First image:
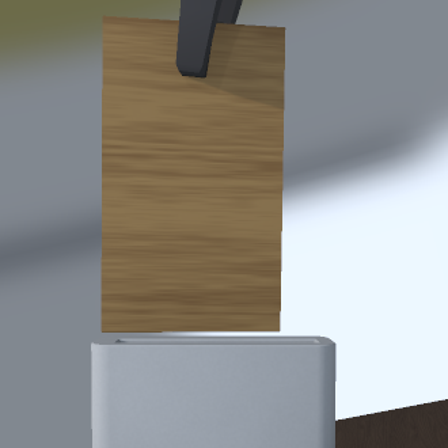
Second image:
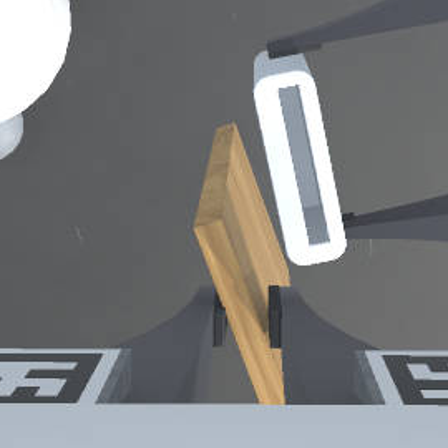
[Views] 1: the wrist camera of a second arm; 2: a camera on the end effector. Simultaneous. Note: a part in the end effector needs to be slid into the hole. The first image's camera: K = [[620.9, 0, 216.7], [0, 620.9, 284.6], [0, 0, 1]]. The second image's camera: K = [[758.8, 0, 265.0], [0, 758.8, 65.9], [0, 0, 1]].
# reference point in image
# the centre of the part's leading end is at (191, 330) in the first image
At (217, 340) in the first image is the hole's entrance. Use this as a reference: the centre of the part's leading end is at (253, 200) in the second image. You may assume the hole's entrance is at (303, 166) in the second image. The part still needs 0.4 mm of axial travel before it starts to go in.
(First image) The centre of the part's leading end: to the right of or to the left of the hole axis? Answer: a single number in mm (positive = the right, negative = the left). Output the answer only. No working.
-7

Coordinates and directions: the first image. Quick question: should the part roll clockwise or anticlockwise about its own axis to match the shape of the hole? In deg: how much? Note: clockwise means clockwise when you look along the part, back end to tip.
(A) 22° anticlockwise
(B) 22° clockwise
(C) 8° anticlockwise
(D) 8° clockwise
D

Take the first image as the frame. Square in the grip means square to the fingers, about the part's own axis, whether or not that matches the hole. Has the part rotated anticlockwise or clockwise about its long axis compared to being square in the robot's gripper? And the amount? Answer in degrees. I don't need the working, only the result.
20° anticlockwise

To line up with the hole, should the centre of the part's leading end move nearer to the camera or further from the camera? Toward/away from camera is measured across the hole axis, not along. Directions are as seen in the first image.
nearer

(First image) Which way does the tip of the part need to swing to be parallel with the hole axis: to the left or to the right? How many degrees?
1° right

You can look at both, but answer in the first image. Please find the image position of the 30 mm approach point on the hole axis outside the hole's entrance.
(217, 220)

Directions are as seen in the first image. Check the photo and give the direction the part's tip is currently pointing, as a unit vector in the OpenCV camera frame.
[-0.01, 1.00, 0.04]

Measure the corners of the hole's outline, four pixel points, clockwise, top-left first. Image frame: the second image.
(277, 88), (297, 84), (329, 241), (309, 245)

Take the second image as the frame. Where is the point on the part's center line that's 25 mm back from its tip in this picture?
(252, 230)

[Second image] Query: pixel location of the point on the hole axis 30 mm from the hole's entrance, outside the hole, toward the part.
(310, 199)

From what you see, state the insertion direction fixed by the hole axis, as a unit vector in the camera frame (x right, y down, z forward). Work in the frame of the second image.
[-0.01, -0.16, 0.99]

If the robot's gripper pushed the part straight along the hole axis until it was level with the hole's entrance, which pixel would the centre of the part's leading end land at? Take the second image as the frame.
(253, 200)

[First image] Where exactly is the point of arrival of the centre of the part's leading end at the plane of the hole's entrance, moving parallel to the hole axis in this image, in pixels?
(191, 332)
